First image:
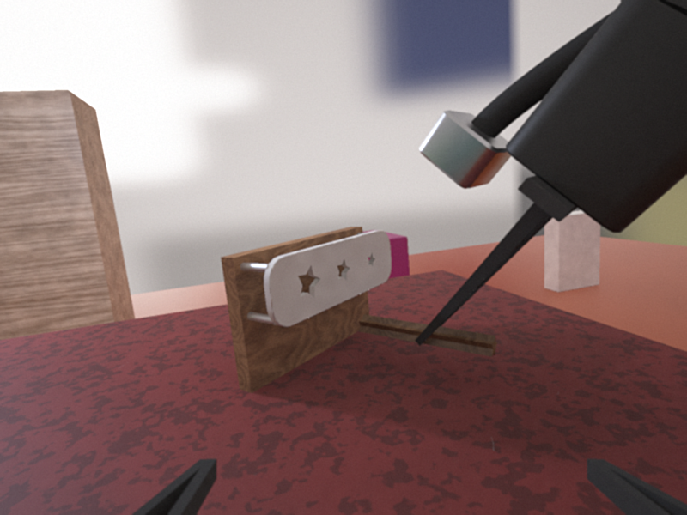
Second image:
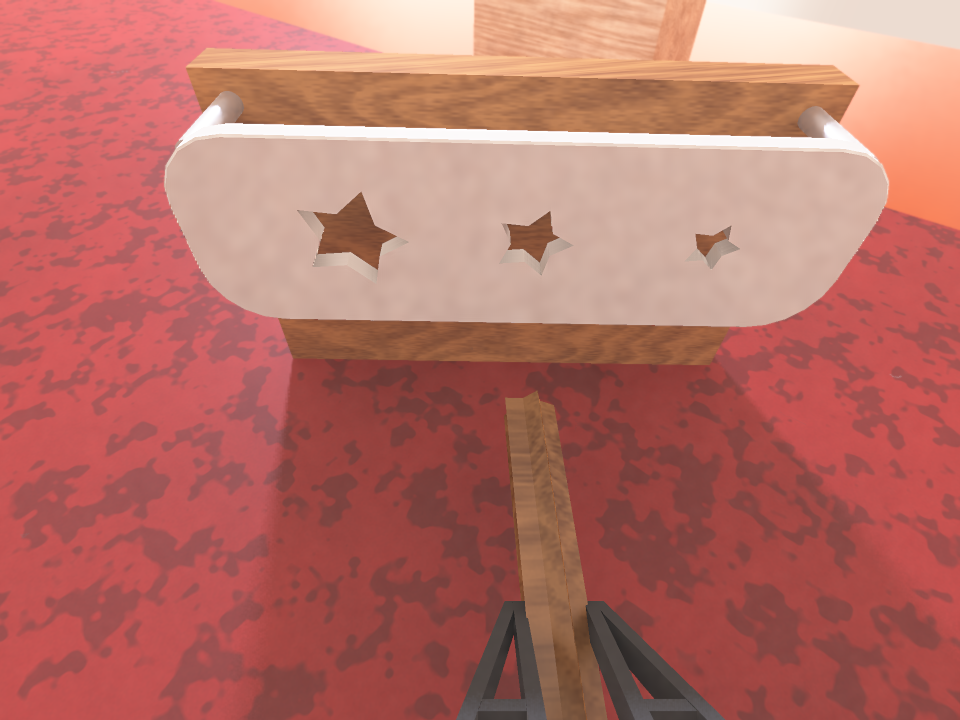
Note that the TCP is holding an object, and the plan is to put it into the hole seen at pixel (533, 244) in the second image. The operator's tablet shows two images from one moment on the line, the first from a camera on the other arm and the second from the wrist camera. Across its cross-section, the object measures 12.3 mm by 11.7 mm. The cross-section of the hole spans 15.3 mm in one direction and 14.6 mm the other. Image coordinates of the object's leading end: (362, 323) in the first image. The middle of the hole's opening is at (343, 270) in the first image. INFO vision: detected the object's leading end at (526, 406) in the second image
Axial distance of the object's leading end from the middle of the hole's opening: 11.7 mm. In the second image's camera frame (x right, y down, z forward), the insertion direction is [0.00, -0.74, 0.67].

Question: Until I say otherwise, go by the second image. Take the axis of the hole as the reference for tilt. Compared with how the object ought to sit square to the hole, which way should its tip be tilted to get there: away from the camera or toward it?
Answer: Away from the camera
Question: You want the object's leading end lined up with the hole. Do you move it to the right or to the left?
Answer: Right
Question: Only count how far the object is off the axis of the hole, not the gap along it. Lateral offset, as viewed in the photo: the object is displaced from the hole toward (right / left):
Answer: Left
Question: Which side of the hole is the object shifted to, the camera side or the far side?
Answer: The far side, 36.9 mm.
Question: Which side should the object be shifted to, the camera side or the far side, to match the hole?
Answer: The camera side, 36.9 mm.
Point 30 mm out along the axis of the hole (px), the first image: (380, 272)
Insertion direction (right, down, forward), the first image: [-0.80, -0.04, 0.60]
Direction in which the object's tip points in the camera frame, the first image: [-0.83, -0.07, 0.55]
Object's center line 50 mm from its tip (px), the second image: (557, 645)
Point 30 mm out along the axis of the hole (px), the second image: (546, 356)
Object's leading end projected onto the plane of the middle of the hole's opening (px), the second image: (523, 368)
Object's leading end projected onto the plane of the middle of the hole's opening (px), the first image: (349, 321)
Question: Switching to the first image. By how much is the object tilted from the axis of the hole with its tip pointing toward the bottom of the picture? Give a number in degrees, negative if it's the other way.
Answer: -1
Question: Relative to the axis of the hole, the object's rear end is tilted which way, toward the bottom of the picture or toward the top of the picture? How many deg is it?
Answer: Down, 1°
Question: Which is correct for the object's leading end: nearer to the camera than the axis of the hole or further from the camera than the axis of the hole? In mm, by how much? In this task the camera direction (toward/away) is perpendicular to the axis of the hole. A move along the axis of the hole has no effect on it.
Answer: Further, 13.4 mm
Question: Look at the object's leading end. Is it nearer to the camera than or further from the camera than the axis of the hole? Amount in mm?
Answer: Further, 13.4 mm
